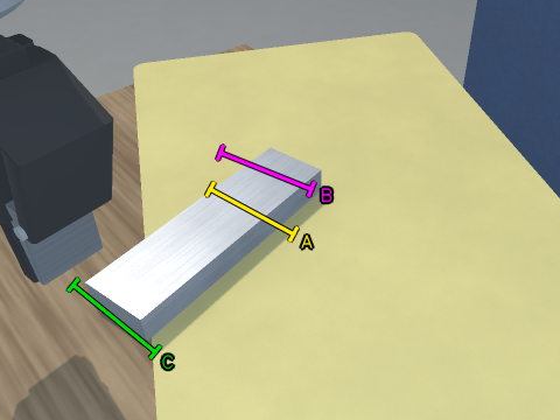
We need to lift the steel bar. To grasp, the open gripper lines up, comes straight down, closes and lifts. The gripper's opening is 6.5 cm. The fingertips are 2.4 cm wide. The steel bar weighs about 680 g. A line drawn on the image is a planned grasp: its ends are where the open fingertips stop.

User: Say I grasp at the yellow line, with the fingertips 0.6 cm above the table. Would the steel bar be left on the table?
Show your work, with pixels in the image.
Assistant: Open fingertips: (210, 189) and (293, 234)
Way in: clear.
The fingers overlap it by 1.0 cm from their tips.
Width at the pads: 3.9 cm
Once gripped, the pads press on it head-on.
Weight: about 680 g
Center of mass: (217, 230), 2.5 cm horizontally from the middle of where it's gripped
The pads can hold that.
Answer: No.
